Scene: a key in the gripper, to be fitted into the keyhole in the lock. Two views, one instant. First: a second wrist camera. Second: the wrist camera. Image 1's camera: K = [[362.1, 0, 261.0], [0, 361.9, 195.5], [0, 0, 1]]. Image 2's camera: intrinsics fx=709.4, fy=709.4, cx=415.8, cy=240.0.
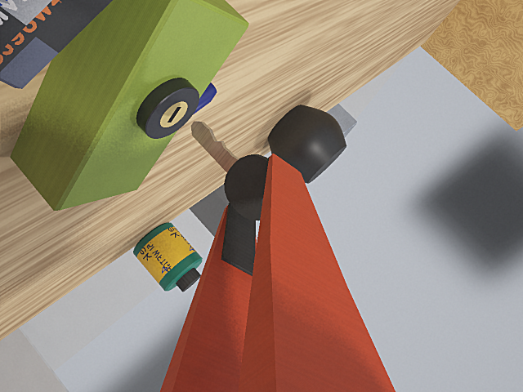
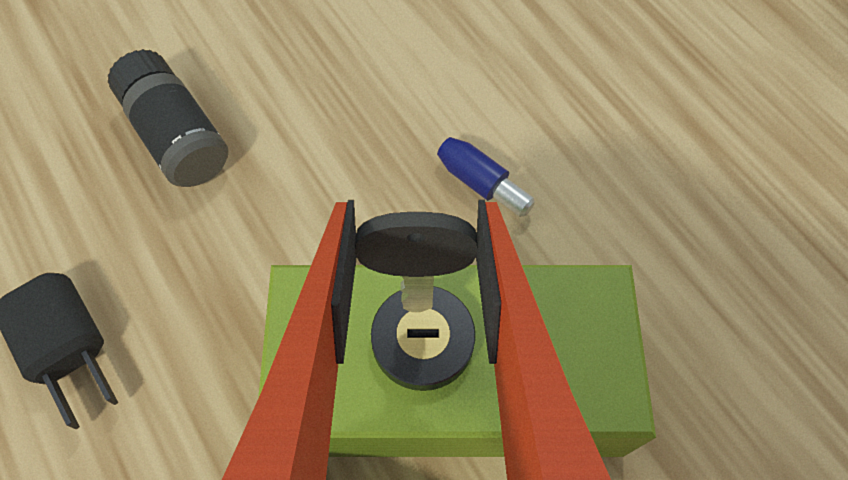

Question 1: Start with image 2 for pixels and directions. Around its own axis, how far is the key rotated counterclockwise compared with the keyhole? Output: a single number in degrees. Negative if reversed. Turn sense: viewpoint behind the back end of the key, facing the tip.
0

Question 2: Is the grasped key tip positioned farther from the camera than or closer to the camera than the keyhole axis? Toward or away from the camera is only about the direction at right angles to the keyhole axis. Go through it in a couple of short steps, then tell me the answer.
Image 2: tip at [416, 308], keyhole at [423, 333]
Image 1: tip at [193, 123], keyhole at [174, 114]
Let g be the gap along the axis, d the offset away from image 2's camera, and s the offset to the right in image 2
s ≈ -1.9 mm
In image 2 it looks 6.4 mm out along the axis: 0.31 g + 0.95 d + 0.02 s = 6.4
In image 1 it looks 8.0 mm out along the axis: 0.89 g + 0.4 d + 0.2 s = 8.0
Solving: g = 7.5 mm, d = 4.3 mm
Answer: farther

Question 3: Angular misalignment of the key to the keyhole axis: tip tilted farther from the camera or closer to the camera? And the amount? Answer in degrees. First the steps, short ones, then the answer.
Tip at [416, 308]
50 mm back along its center line: [416, 221]
If it were straight, that would be at [416, 221]
The difference has a component of 0.1 px farther from the camera
At about 4.49 px/mm, that's 0.1 / 4.49 = 0.0 mm
Its back end leans asin(0.0 / 50) = 0° that way
Answer: 0°

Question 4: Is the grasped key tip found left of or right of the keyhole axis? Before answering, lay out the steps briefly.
Tip at [416, 308], keyhole at [423, 333]
Gap along the axis ≈ 7.4 mm
Pushed straight in, it lands at [416, 317]
Its miss has a component of 7.2 px left
Scale that way ≈ 3.7 px/mm
Offset = 7.2 / 3.7 = 1.9 mm
Answer: left

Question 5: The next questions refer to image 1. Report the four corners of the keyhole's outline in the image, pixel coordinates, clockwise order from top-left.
[177, 106], [181, 106], [170, 122], [166, 122]

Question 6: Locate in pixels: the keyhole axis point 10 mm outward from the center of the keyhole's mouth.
[189, 131]

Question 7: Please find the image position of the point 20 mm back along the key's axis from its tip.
[225, 156]

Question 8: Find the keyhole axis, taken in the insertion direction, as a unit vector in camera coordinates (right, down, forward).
[-0.68, -0.72, 0.15]

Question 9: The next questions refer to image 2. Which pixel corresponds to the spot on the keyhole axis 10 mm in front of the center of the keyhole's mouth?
[423, 320]

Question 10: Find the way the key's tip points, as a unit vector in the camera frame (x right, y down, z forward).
[0.00, 0.43, 0.90]

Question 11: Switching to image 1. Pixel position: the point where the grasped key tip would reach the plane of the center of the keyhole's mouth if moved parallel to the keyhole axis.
[182, 111]

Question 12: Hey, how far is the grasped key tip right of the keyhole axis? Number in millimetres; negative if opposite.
+3.6

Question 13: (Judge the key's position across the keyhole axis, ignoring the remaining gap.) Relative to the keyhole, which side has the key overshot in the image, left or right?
Right
